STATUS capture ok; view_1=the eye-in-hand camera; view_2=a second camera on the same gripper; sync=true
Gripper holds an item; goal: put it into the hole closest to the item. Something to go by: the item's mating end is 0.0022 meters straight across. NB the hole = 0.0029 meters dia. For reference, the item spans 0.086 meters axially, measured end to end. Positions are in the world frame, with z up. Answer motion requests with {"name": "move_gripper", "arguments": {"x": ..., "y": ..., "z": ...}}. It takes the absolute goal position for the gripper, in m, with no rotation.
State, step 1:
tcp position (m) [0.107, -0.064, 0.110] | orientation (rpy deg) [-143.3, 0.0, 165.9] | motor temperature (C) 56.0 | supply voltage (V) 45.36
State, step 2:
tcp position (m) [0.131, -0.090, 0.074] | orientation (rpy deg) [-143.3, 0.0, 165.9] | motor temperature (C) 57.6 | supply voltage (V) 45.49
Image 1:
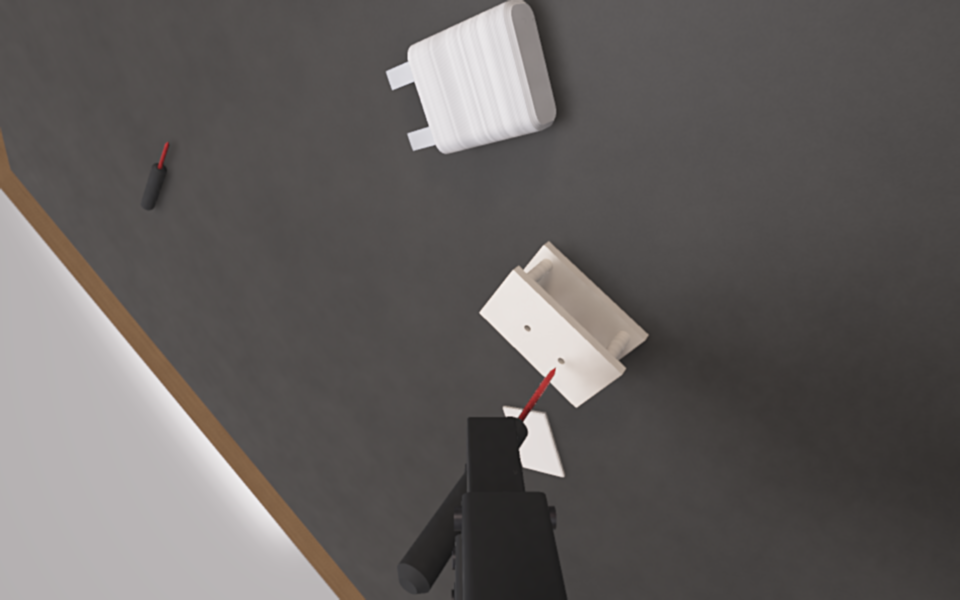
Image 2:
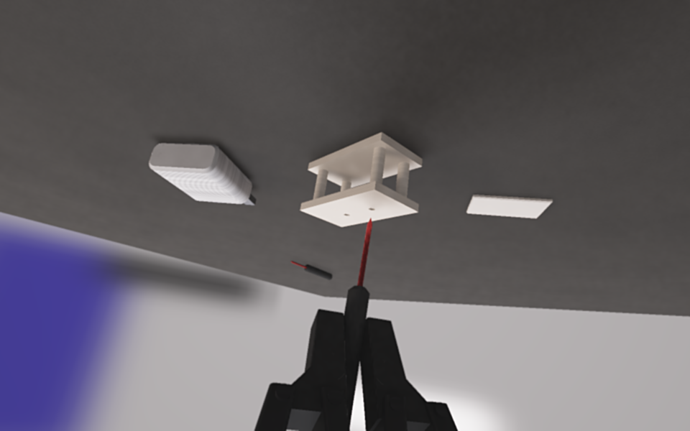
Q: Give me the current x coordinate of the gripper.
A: 0.131 m
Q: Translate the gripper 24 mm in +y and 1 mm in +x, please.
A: {"name": "move_gripper", "arguments": {"x": 0.132, "y": -0.066, "z": 0.074}}
